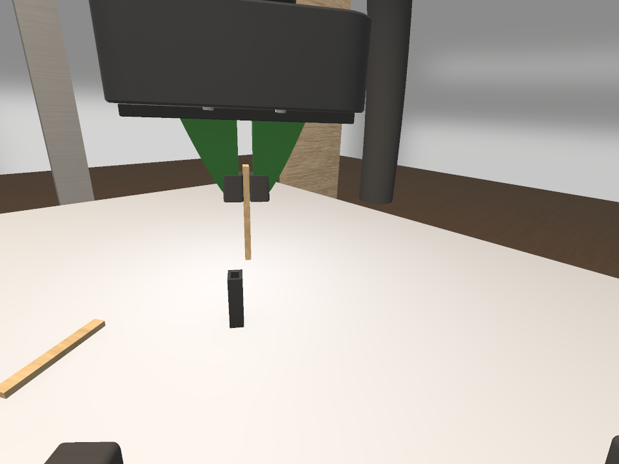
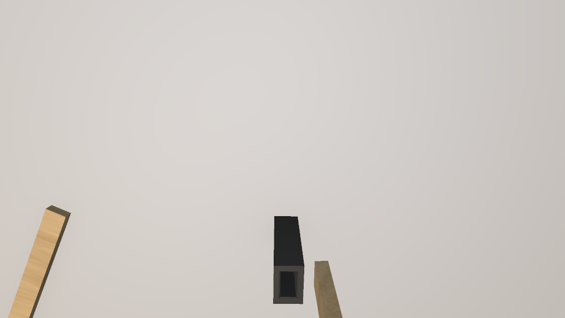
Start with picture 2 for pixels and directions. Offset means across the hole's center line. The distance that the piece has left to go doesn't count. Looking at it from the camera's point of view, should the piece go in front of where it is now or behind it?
behind
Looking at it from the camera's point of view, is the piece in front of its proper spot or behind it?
front
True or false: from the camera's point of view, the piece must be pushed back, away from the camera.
True
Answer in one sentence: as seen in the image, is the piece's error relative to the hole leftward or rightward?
Its error is rightward.
